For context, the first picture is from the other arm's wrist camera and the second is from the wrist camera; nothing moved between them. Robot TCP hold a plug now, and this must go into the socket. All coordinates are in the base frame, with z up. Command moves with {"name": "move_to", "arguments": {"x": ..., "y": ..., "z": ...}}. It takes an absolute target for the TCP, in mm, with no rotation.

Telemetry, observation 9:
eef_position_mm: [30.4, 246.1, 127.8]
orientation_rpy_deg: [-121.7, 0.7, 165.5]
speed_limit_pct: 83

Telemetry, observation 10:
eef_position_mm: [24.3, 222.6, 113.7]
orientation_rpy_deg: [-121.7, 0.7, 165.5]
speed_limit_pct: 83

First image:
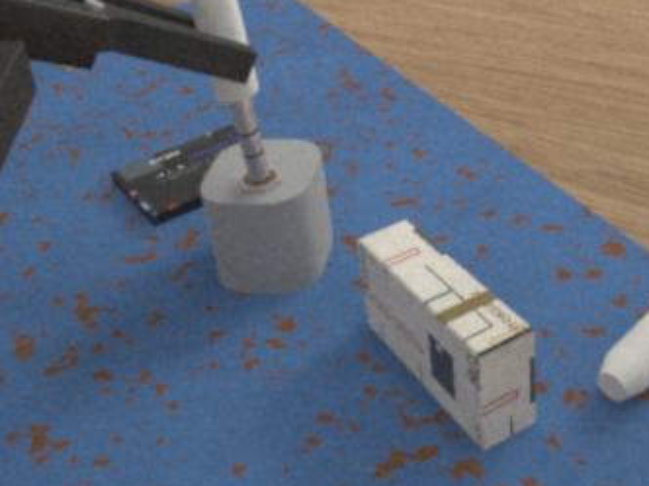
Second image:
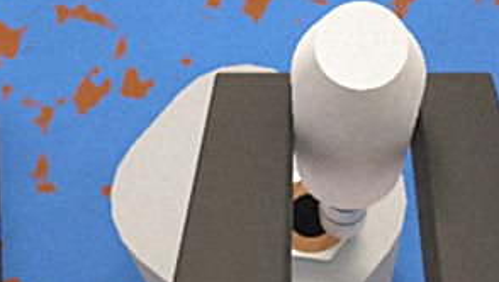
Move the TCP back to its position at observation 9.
{"name": "move_to", "arguments": {"x": 30.4, "y": 246.1, "z": 127.8}}
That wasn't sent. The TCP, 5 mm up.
{"name": "move_to", "arguments": {"x": 24.3, "y": 222.6, "z": 118.7}}
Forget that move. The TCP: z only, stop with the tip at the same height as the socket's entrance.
{"name": "move_to", "arguments": {"x": 24.3, "y": 222.6, "z": 111.0}}
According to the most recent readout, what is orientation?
[-121.7, 0.7, 165.5]
